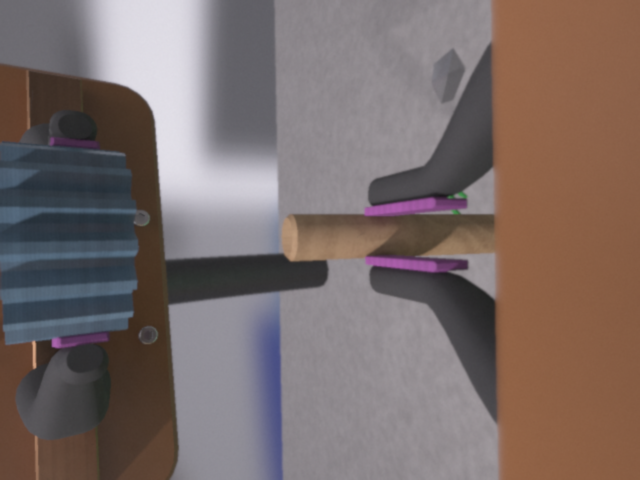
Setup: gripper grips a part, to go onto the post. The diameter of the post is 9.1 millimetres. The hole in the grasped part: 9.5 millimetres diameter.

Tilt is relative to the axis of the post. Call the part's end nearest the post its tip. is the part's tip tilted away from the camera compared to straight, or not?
yes
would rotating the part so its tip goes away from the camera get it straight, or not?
no
